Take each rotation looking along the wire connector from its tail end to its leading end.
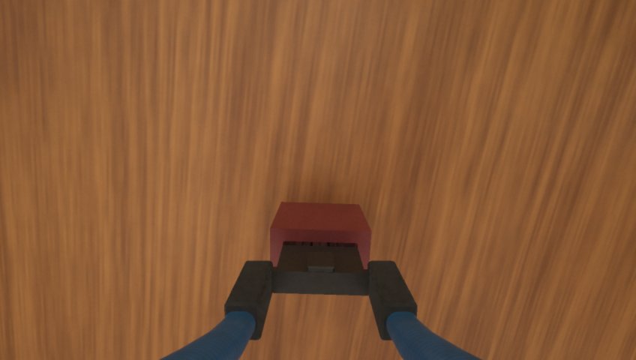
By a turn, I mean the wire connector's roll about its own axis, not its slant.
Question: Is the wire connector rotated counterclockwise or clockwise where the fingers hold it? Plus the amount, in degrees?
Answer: 2° clockwise
